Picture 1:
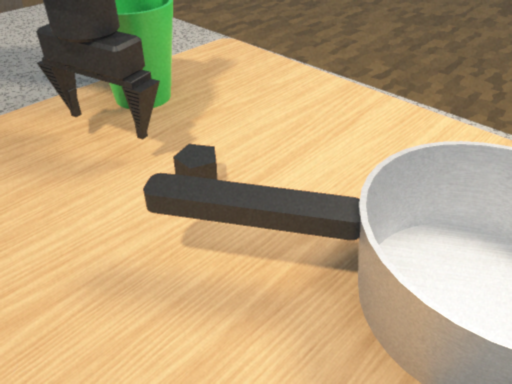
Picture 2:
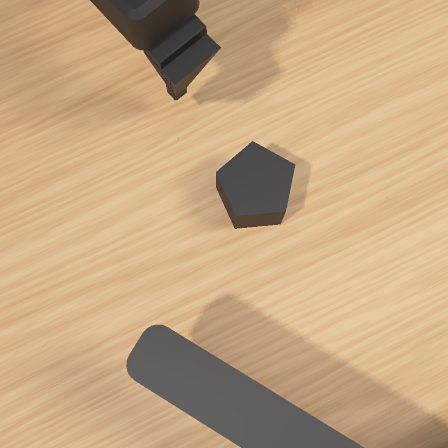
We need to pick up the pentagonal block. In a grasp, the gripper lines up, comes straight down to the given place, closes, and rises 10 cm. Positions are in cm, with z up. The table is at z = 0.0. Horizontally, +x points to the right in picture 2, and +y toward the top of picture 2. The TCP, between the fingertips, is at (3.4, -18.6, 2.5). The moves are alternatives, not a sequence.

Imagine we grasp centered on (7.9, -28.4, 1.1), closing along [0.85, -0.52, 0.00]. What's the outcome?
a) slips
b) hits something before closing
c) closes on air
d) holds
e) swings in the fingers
c

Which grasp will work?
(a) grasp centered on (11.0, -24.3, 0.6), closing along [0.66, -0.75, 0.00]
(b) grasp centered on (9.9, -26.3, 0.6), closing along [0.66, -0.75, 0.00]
(b)

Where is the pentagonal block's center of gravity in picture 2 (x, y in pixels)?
(255, 188)

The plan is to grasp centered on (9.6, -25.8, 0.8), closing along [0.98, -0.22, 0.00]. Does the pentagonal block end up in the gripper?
Yes.

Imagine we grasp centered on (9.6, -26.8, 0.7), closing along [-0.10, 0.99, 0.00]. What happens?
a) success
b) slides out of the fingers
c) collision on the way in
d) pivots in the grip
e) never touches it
a

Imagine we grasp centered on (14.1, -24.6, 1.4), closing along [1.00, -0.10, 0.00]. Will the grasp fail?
Yes

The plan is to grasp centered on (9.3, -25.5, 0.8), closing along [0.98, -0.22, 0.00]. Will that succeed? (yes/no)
yes

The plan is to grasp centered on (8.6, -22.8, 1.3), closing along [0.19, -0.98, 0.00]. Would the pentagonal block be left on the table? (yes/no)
yes
